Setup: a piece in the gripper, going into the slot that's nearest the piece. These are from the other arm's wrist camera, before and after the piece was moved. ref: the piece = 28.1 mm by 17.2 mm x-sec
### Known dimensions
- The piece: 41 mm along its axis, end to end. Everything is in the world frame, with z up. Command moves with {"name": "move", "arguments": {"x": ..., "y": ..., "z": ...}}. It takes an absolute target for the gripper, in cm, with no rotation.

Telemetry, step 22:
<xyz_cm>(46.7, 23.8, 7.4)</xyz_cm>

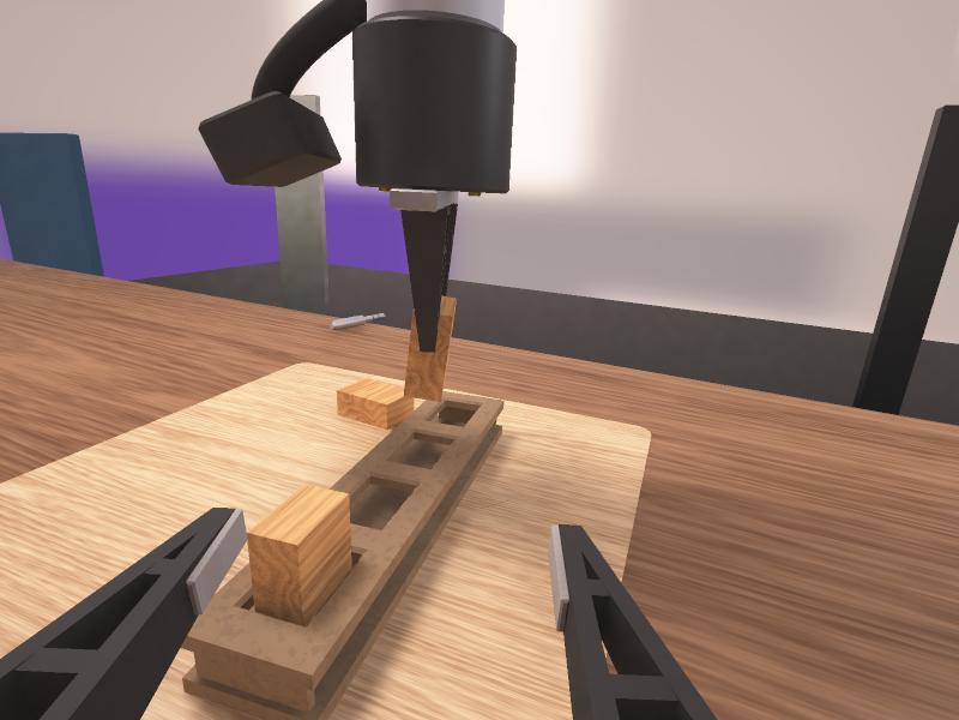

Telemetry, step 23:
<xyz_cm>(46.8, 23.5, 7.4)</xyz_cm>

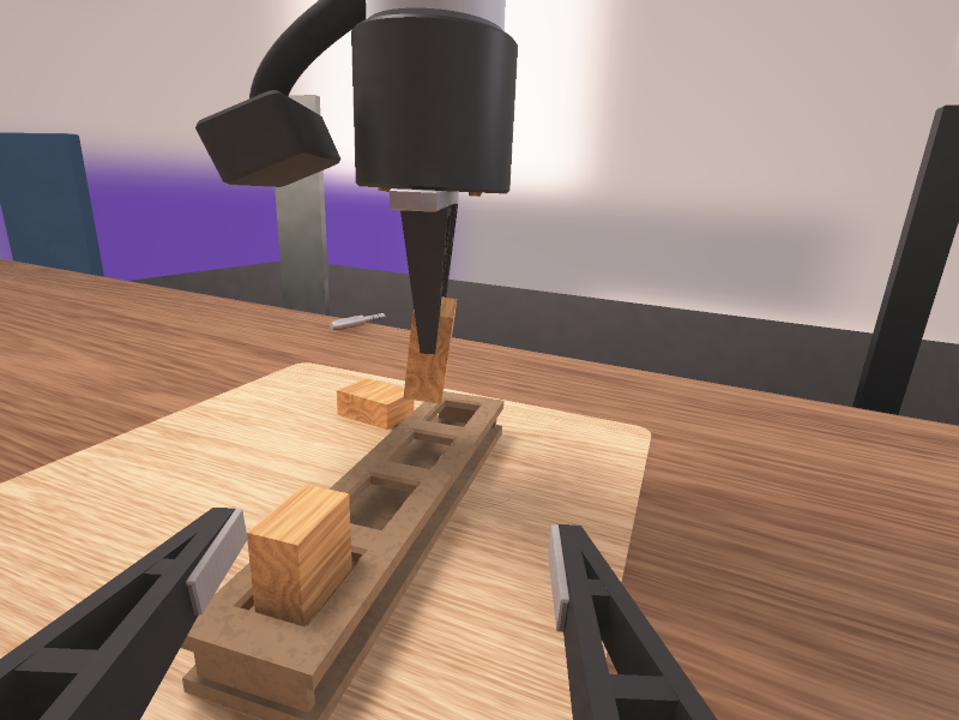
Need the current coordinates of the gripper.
(46.8, 23.5, 7.4)
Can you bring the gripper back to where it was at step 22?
{"name": "move", "arguments": {"x": 46.7, "y": 23.8, "z": 7.4}}
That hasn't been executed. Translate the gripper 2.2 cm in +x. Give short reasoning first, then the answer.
Now at (46.8, 23.5, 7.4)
Move by (2.2, 0.0, 0.0)
x: 46.8 + 2.2 = 49.0
y: 23.5 + 0.0 = 23.5
z: 7.4 + 0.0 = 7.4
=> {"name": "move", "arguments": {"x": 49.0, "y": 23.5, "z": 7.4}}
